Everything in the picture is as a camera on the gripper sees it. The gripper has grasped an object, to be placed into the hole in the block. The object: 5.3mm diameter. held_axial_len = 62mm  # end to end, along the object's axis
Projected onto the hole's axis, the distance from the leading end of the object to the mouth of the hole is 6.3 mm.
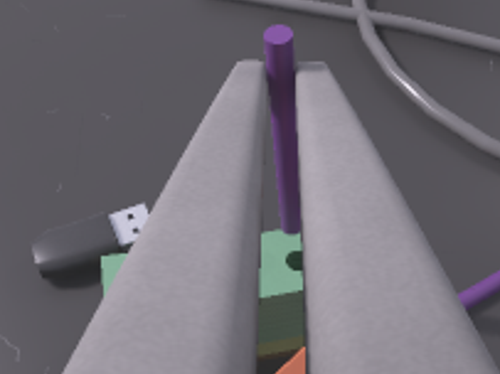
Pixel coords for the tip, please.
(292, 226)
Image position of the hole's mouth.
(297, 260)
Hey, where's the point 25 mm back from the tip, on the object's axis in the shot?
(287, 163)
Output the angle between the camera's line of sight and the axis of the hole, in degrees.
30
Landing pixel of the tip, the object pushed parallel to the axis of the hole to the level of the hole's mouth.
(291, 239)
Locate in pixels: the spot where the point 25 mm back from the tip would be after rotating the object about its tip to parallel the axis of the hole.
(293, 165)
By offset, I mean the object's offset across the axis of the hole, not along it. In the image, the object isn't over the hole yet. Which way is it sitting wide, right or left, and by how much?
Left, 1.6 mm
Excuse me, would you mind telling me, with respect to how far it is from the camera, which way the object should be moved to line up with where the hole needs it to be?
Nearer the camera
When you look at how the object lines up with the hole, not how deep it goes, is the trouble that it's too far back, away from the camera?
Yes
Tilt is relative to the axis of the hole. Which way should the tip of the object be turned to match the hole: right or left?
Left
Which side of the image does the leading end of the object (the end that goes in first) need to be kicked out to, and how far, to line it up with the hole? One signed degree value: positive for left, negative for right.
3°
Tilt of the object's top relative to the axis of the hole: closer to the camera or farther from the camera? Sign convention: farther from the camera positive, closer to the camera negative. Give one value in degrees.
1
